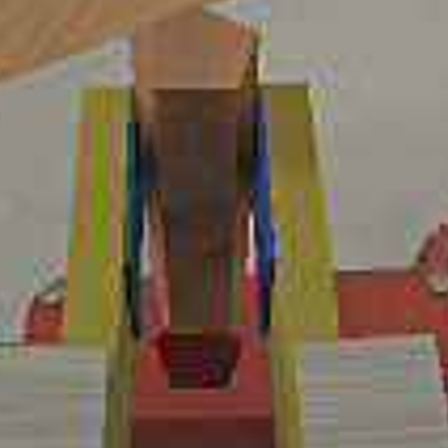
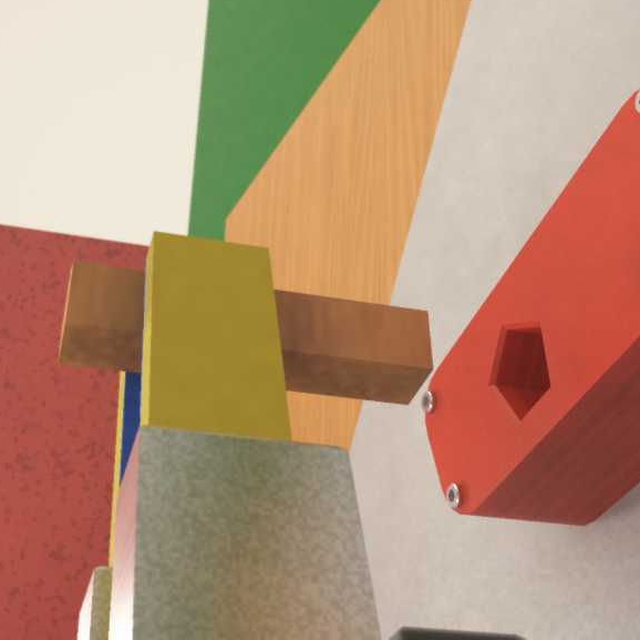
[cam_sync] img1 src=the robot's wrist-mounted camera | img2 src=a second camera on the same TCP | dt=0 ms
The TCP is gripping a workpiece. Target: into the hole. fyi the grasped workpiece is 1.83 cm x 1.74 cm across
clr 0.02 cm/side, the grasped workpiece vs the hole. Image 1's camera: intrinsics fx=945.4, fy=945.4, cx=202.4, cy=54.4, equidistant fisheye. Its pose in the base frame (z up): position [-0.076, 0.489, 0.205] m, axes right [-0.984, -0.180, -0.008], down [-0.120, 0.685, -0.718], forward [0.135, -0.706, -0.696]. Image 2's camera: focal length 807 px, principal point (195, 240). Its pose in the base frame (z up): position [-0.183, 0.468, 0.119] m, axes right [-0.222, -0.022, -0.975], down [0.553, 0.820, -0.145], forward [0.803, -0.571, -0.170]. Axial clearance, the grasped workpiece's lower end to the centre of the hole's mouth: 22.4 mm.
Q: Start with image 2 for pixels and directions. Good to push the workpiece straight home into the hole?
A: Yes. It's lined up and straight, so slide it straight in.
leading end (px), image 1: (199, 297)
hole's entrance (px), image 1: (200, 352)
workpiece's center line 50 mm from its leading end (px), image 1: (196, 123)
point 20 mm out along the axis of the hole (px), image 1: (199, 304)
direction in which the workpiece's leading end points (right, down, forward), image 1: [0.01, 0.72, 0.70]
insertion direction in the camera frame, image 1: [0.01, 0.72, 0.70]
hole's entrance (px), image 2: (518, 368)
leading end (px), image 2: (411, 353)
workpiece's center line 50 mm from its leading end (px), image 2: (152, 320)
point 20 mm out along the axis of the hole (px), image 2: (423, 356)
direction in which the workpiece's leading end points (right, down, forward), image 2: [0.97, 0.14, 0.17]
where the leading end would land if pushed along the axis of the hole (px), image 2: (518, 367)
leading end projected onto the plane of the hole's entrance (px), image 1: (200, 352)

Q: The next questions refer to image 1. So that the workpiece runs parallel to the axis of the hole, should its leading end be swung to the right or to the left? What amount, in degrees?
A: 0°
